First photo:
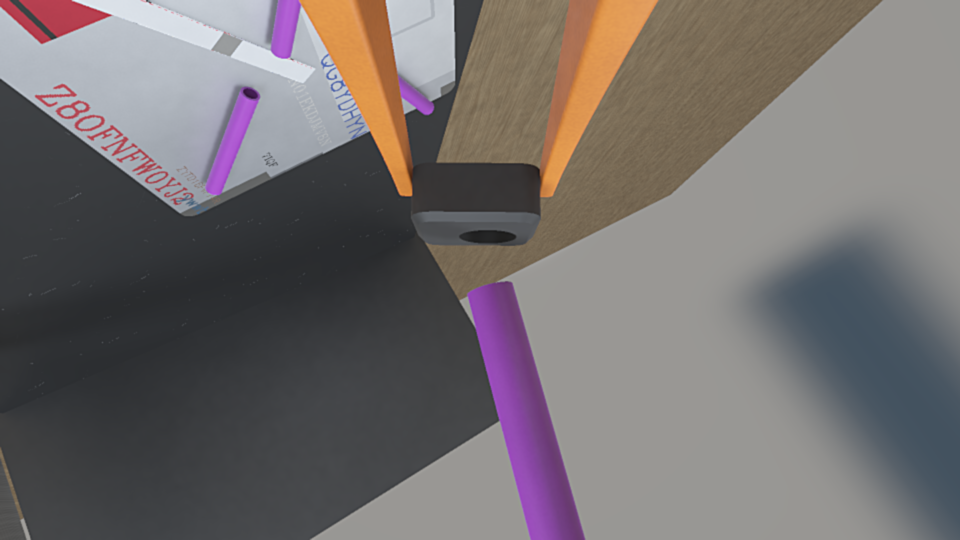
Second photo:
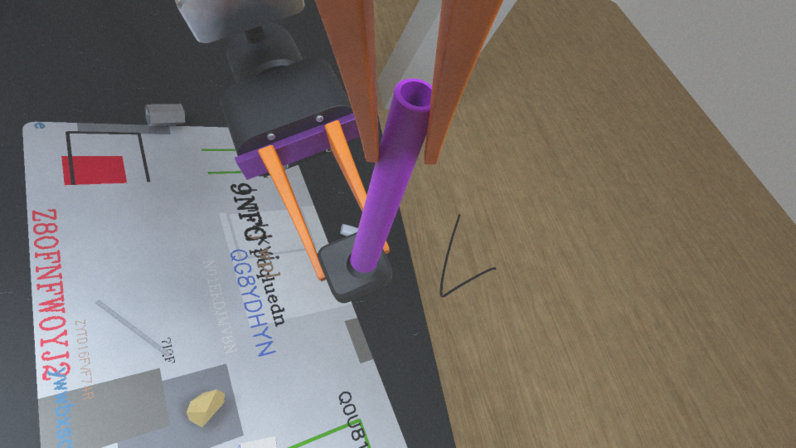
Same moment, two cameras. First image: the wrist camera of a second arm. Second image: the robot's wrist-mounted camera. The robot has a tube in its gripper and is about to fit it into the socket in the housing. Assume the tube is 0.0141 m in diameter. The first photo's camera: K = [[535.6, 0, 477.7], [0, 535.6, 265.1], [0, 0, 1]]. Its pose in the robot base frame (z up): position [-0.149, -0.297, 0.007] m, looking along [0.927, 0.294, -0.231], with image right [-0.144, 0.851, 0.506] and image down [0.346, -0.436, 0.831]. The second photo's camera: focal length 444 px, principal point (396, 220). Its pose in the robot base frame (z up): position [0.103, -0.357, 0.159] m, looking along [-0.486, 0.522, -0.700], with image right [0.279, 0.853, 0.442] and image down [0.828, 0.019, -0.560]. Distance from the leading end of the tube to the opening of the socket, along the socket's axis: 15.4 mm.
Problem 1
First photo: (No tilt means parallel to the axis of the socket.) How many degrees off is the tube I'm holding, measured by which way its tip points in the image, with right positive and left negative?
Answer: -15°

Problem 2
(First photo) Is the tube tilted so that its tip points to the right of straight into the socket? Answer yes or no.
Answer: no

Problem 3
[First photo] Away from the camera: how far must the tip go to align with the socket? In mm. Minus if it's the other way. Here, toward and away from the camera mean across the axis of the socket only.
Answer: -3

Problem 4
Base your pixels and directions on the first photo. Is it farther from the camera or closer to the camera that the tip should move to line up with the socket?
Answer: closer

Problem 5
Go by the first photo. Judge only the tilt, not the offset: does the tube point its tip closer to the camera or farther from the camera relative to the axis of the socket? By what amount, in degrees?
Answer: 5 deg farther

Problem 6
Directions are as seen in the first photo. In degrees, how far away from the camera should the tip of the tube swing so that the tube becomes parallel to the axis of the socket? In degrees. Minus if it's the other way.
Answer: -5

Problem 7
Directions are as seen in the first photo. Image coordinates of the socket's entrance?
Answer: (487, 237)

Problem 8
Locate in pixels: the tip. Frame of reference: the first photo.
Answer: (490, 289)

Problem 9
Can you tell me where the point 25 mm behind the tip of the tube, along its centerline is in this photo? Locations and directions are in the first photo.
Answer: (512, 371)

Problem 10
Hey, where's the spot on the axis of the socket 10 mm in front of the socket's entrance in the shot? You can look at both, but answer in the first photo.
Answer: (487, 269)

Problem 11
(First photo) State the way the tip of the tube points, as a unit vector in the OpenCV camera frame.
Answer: [-0.25, -0.93, 0.27]

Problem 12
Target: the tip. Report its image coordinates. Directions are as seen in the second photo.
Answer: (363, 260)

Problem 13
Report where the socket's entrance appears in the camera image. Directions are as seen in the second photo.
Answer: (362, 263)

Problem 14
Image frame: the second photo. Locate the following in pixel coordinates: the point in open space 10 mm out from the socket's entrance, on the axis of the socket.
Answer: (360, 258)

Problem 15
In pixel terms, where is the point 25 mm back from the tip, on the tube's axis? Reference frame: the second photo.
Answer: (371, 237)

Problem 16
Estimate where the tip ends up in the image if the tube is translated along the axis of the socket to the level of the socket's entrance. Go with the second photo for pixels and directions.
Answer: (365, 267)

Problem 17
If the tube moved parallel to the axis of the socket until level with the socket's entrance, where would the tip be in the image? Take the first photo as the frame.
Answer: (490, 239)

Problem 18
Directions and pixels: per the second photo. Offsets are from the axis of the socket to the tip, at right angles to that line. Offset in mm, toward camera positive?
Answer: 3 mm

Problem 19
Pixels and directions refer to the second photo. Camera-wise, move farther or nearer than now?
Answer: Farther

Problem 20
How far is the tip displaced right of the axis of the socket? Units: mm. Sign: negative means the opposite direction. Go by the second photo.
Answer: 1
